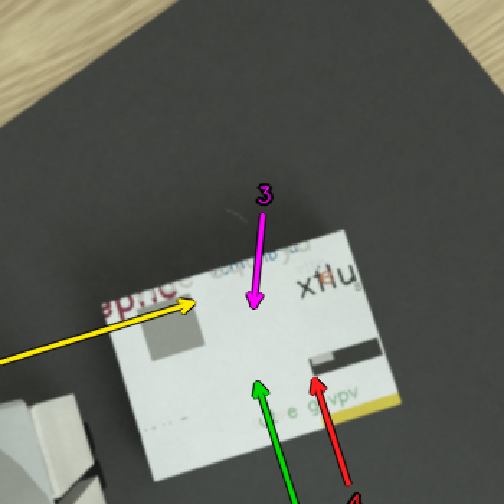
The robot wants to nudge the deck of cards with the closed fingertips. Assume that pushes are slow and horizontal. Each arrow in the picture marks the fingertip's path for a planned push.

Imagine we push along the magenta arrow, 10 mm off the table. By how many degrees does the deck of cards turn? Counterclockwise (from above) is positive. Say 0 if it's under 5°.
0
